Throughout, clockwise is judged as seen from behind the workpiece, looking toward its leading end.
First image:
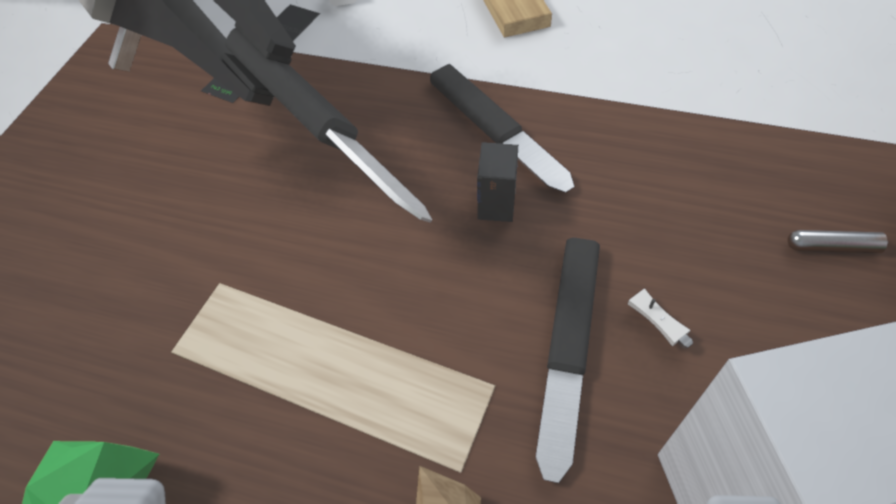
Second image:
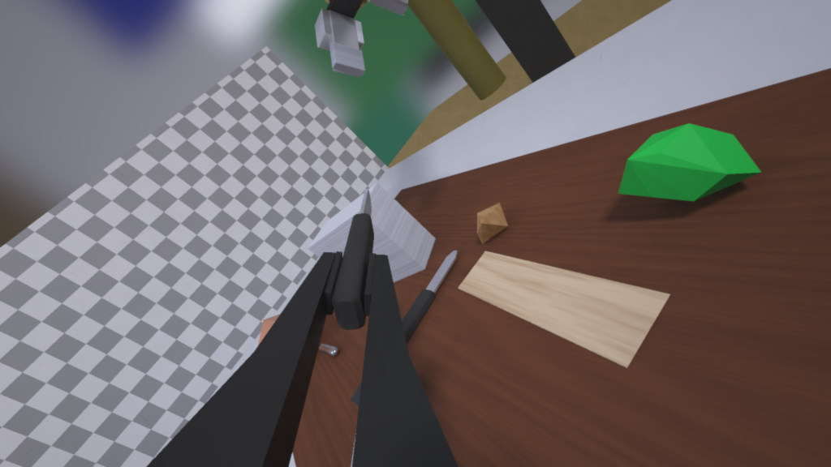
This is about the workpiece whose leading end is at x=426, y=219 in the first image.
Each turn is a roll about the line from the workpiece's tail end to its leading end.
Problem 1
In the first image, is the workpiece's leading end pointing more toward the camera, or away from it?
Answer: Toward
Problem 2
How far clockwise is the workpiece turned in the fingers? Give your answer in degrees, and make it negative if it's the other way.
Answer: -11
